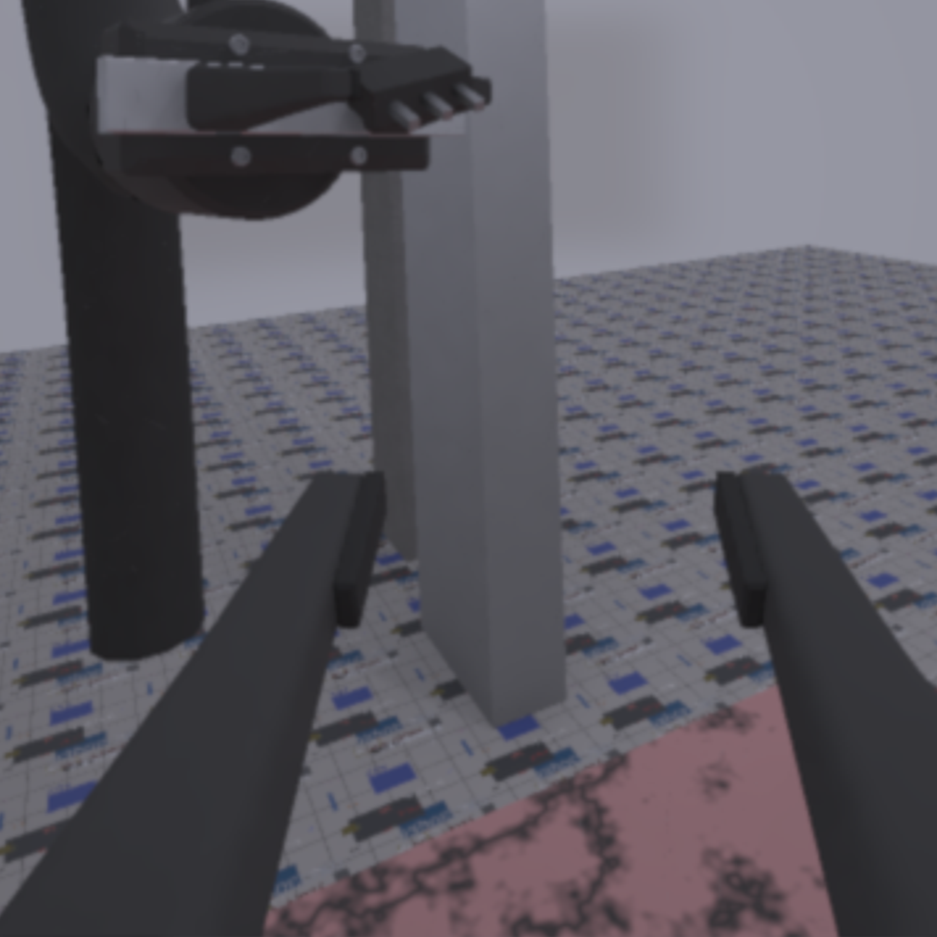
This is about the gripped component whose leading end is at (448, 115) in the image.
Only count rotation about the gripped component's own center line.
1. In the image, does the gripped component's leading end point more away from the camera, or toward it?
Toward

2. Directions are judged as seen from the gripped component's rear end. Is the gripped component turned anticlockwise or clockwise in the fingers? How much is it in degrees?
Clockwise, 17°

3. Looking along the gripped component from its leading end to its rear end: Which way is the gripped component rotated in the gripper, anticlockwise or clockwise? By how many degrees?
Anticlockwise, 17°
